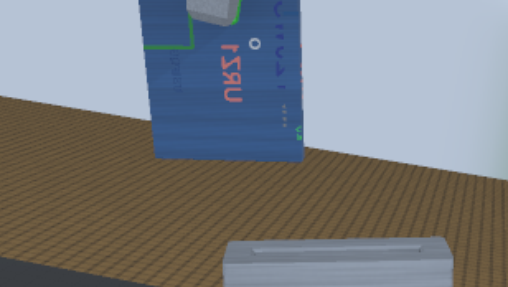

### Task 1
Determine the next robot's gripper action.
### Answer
Swing the grasped card's back end 4.0° away from the viewer, pivoting on its leading end. Roll it 9.0° anticlockwise, as seen from its back end. Move the grasped card 16.0 mm to the right and 17.6 mm toward the viewer. Then push it straight in.
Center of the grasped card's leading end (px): [229, 159]
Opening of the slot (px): [337, 249]
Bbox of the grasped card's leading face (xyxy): [155, 155, 304, 162]
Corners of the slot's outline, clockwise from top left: [254, 248], [419, 245], [421, 250], [253, 254]
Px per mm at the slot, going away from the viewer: 2.1
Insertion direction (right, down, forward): [0.02, 0.91, 0.41]
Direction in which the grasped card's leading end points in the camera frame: [0.02, 0.88, 0.47]
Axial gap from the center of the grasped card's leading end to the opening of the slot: 10.2 mm
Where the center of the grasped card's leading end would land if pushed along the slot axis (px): [233, 220]
